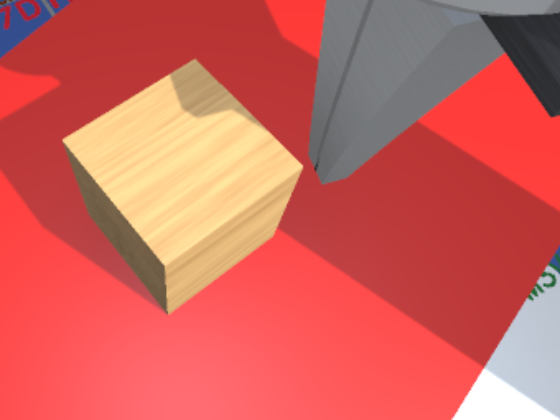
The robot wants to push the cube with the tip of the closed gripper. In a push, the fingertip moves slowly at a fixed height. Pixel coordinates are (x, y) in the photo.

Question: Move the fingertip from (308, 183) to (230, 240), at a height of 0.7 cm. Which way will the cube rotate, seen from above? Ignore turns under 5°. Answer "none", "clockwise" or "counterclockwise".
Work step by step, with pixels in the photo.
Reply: In the photo, it goes mostly left.
The center of mass is at (180, 194). Projected to the push's height, it's at (180, 218).
The push's line passes below the center of mass.
Pushing left, below the center of mass, turns it clockwise.
Answer: clockwise
